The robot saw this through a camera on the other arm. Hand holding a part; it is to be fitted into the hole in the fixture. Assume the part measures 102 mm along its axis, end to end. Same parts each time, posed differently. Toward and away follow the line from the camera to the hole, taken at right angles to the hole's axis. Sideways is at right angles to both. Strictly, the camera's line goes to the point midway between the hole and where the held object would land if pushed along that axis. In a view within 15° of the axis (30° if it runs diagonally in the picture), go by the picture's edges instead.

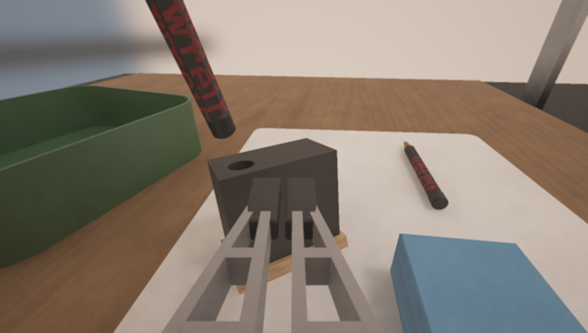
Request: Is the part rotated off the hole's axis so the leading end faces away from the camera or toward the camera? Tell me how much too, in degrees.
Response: 20° away
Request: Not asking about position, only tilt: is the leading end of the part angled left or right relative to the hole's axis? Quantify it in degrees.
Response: 11° right
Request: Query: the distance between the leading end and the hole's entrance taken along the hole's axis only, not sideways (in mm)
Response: 16.0

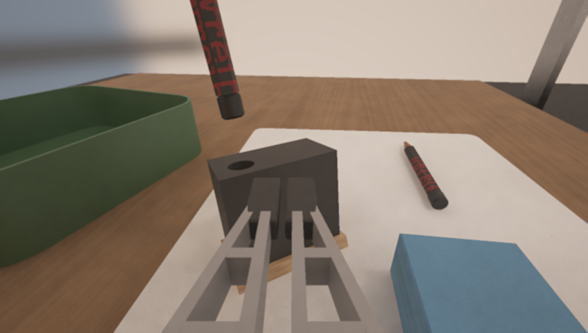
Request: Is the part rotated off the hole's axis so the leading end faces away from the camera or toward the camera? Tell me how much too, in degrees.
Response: 2° toward
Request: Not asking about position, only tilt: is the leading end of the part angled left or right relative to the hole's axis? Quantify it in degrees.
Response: 4° right
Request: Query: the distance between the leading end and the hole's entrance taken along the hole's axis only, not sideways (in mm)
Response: 21.3

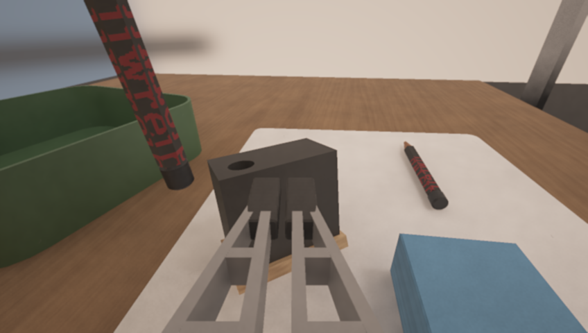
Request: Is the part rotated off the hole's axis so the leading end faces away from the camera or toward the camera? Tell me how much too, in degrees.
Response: 8° away
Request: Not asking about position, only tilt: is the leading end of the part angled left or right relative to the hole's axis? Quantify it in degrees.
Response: 5° right
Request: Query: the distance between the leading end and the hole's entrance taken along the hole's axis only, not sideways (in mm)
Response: 0.9

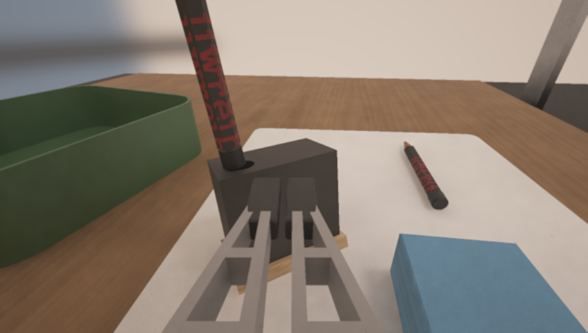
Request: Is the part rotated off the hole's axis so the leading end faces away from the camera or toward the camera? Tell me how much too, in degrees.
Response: 3° away
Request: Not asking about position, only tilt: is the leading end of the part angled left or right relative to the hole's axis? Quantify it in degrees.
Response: 4° right
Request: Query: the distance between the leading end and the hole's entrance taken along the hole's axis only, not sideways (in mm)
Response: 0.5

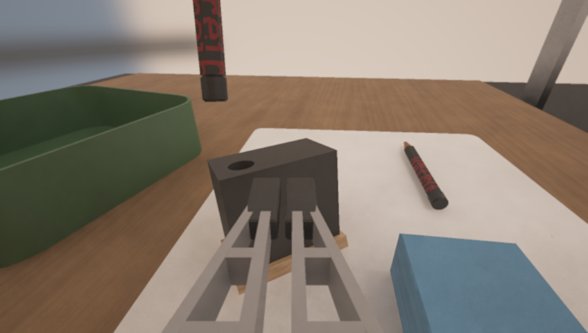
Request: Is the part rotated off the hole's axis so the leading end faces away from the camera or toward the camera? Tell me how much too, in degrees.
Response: 6° toward
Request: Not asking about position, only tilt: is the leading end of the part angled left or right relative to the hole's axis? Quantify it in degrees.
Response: 6° left
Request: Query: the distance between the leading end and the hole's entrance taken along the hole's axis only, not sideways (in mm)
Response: 29.2

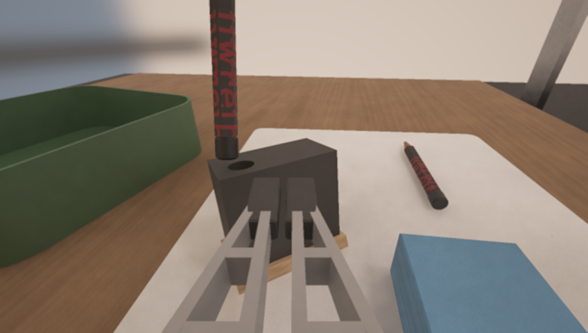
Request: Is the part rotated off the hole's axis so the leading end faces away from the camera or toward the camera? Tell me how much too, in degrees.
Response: 6° toward
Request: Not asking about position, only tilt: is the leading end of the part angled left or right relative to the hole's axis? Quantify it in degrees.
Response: 9° left
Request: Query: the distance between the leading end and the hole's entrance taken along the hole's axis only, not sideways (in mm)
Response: 3.9

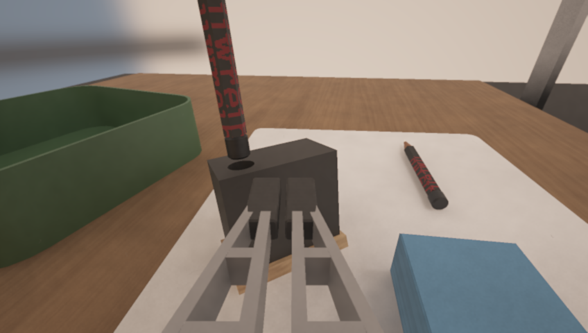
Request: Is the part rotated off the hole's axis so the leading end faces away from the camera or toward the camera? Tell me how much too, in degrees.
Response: 0°
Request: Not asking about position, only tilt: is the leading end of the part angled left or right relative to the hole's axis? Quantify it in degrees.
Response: 0°
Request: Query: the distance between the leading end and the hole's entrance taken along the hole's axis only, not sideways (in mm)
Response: 4.1

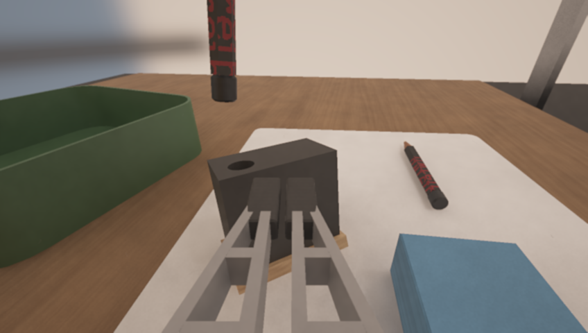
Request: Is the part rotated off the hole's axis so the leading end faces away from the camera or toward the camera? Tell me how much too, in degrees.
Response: 3° away
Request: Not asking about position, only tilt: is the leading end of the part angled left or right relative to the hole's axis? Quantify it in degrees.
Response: 9° left
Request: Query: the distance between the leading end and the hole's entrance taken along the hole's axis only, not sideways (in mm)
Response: 29.1
